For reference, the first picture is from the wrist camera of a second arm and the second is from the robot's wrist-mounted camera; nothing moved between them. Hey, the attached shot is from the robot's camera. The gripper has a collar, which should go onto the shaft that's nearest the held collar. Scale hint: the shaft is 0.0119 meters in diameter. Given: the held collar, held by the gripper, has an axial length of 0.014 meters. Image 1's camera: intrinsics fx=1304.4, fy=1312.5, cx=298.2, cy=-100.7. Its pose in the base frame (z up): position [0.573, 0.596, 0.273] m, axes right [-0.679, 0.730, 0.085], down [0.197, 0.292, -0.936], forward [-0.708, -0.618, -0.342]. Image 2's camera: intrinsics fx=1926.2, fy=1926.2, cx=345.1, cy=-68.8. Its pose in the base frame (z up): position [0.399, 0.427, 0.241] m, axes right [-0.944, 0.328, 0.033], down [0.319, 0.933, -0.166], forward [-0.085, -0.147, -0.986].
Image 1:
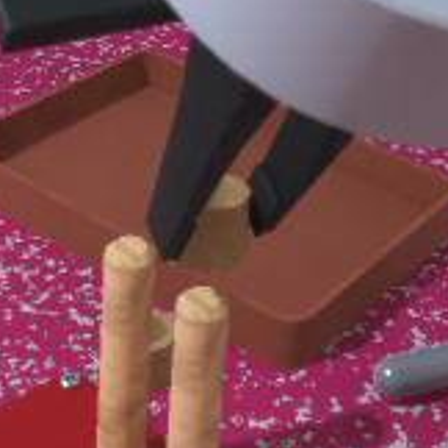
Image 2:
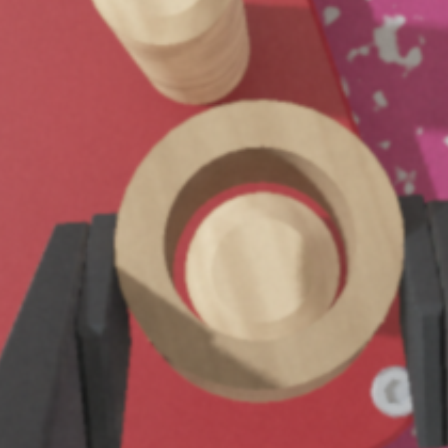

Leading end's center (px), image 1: x=206, y=251
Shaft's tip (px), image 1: x=203, y=297
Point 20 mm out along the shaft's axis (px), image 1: x=209, y=219
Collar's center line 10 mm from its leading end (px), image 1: x=207, y=209
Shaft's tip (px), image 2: x=262, y=270
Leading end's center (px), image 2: x=260, y=269
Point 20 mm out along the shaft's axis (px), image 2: x=259, y=272
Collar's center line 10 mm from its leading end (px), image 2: x=260, y=250
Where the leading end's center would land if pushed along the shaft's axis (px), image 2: x=262, y=268
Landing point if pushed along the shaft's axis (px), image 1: x=203, y=296

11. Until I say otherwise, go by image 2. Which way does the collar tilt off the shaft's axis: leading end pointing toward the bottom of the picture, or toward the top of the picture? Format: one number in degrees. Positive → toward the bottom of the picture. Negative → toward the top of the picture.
7.2

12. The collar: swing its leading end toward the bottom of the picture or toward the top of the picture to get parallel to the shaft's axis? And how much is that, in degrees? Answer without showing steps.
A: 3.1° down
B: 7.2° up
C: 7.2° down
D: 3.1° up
B
